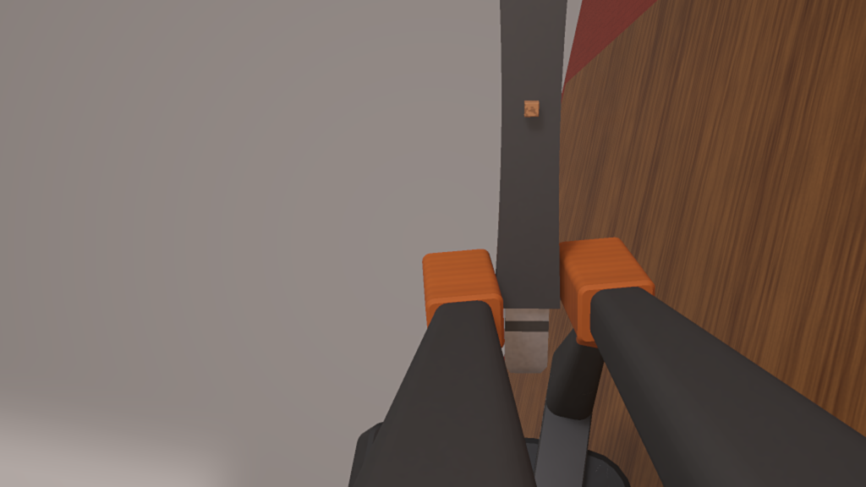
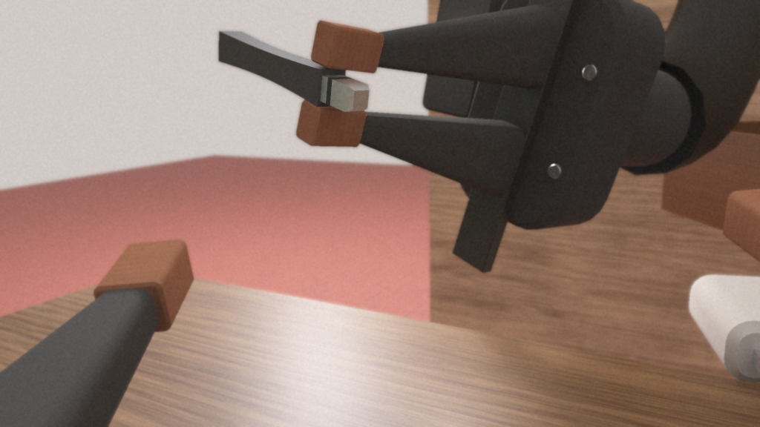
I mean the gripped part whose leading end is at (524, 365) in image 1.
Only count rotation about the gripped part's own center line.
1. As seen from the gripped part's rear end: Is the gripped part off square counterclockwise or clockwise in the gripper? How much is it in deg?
Clockwise, 7.2 degrees

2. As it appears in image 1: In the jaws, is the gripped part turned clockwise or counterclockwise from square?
Clockwise

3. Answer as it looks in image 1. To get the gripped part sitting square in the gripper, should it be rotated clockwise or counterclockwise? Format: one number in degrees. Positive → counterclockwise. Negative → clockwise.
+7.2
